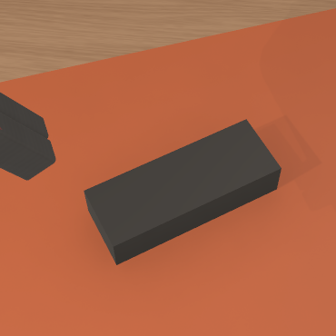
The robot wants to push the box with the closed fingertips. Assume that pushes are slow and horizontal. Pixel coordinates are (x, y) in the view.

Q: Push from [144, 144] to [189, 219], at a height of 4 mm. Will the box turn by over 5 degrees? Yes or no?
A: Yes
